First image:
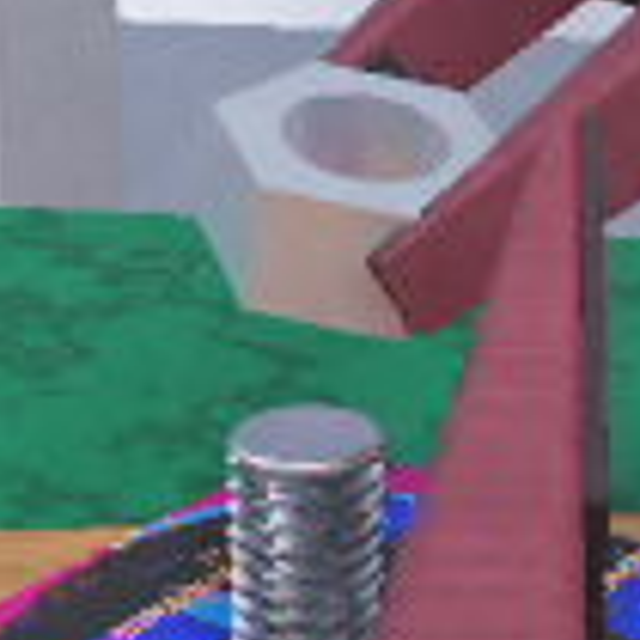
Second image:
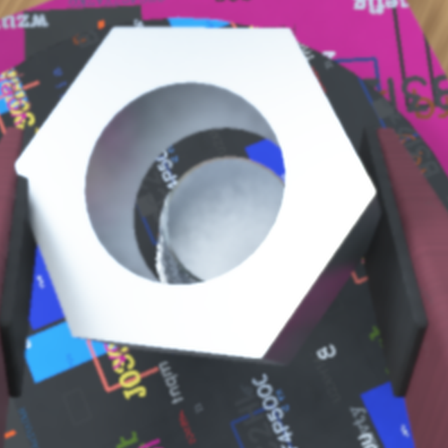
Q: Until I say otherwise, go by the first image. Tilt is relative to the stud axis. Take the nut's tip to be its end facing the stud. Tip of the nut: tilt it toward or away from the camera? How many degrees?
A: Toward, 15°
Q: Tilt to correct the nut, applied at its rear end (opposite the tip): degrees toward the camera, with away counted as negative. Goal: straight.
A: -15°
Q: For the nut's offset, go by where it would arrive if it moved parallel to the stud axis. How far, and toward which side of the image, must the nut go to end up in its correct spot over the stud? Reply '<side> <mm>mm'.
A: left 6mm
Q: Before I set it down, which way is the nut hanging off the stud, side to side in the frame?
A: Right
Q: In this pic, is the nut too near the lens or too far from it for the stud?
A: Too near
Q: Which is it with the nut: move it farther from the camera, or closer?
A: Move it farther from the camera, 2 mm.
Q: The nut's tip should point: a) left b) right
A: b
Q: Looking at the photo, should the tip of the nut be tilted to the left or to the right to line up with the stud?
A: To the right.
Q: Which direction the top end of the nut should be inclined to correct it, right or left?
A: It should be inclined to the left.
